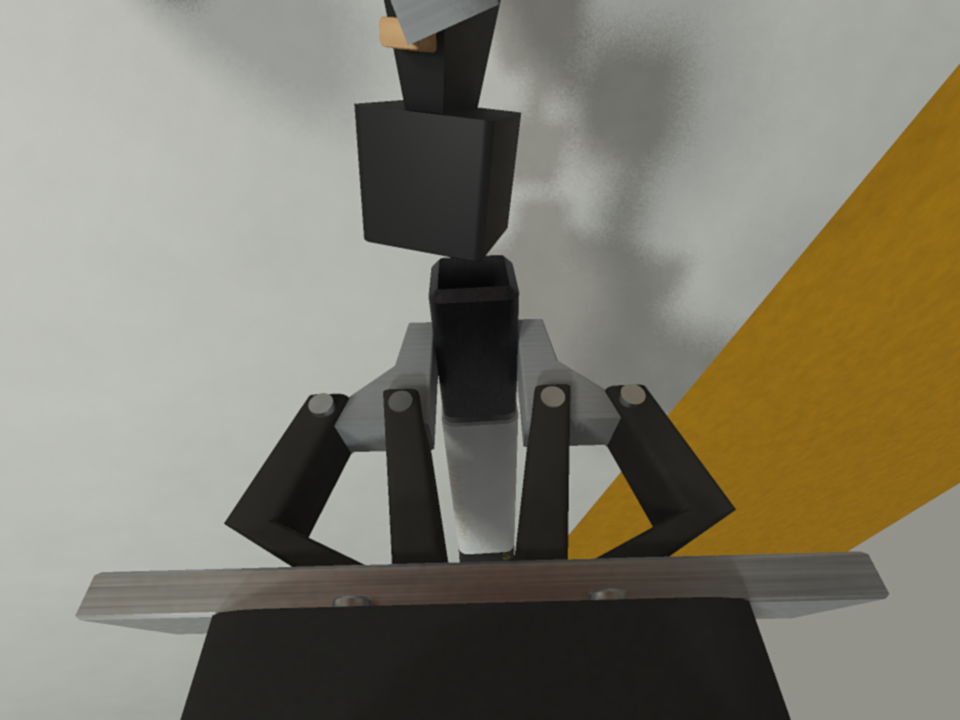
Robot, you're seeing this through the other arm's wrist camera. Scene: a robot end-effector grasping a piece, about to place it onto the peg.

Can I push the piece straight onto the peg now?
Not yet. Tilt the piece's back end 7° left and 4° towards the camera, pivoting on its leading end. Turn it 18° counterclockwise, as seen from its back end. Move the piece 6.0 mm right and 4.7 mm towards the camera. Then push it straight on.
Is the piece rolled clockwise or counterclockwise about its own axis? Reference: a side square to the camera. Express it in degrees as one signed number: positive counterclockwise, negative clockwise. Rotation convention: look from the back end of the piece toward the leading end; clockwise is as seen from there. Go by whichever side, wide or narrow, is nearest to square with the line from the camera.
-19
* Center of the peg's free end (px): [472, 271]
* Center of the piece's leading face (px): [441, 233]
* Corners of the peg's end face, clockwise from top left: [439, 257], [503, 254], [509, 285], [437, 289]
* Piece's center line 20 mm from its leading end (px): [444, 125]
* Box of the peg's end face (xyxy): [437, 254, 509, 289]
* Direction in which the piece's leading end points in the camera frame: [-0.08, 0.82, 0.56]
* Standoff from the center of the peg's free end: 6.6 mm
